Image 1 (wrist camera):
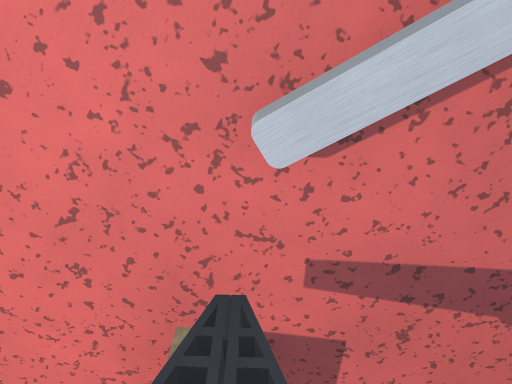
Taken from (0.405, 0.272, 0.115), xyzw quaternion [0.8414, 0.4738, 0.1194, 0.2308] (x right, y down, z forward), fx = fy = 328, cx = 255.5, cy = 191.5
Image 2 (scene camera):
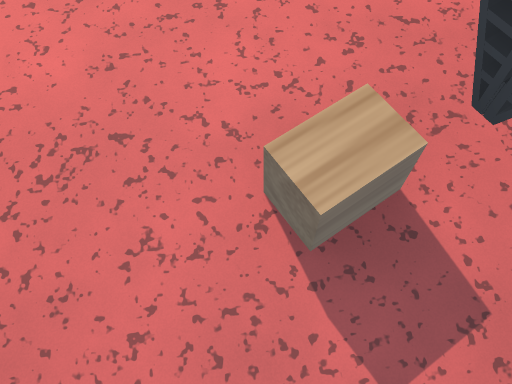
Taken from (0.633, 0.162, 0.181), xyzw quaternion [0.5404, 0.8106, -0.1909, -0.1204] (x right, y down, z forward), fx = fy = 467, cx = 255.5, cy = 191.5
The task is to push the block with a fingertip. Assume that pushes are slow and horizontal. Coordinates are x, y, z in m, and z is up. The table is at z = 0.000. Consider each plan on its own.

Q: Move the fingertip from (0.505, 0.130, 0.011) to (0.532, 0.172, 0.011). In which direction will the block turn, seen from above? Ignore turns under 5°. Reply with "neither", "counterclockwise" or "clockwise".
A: clockwise

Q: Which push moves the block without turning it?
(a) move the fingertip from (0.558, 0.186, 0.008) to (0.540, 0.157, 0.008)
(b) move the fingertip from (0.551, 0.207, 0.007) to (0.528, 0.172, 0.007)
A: (a)

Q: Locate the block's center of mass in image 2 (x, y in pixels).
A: (338, 169)

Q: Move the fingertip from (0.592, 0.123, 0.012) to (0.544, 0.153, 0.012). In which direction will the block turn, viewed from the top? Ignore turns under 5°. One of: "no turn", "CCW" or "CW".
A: no turn

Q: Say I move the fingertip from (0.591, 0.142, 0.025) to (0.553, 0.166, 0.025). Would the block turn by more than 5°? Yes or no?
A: Yes

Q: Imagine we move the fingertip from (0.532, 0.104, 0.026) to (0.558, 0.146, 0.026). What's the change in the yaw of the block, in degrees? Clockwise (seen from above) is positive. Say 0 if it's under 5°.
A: -45
